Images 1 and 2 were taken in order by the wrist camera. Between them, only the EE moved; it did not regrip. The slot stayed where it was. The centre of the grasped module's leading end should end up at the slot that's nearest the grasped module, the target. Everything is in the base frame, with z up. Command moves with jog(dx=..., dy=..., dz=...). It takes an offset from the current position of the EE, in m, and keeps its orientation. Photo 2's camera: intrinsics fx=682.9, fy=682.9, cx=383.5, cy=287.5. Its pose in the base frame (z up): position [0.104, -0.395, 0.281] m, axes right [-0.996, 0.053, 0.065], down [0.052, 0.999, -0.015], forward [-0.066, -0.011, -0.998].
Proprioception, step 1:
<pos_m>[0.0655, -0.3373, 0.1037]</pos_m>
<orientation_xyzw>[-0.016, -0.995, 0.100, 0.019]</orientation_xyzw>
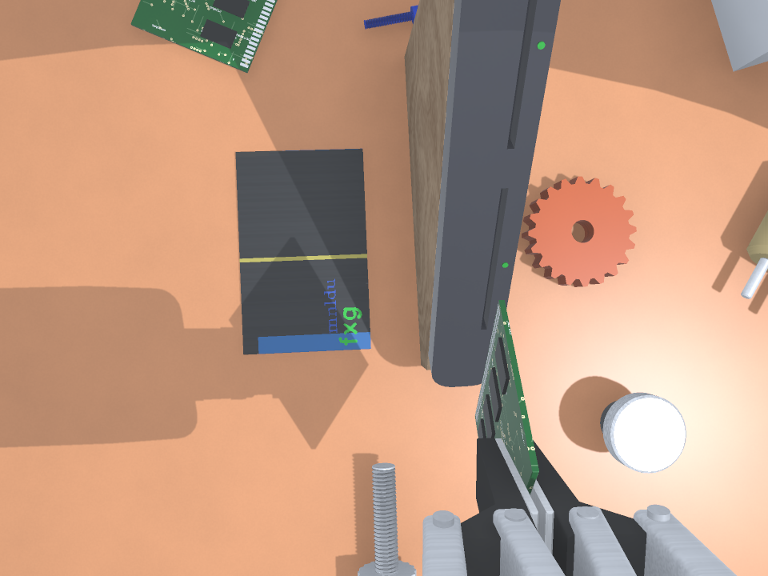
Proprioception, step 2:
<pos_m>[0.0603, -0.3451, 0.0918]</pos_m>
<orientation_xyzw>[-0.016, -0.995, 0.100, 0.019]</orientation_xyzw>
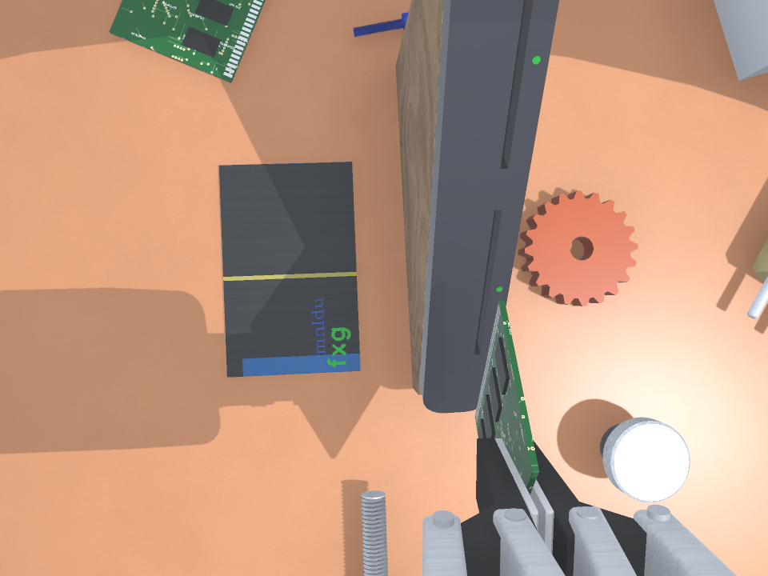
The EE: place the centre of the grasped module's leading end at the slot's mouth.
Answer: jog(dx=-0.0012, dy=-0.0230, dz=-0.0015)
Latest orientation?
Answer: [-0.016, -0.995, 0.100, 0.019]
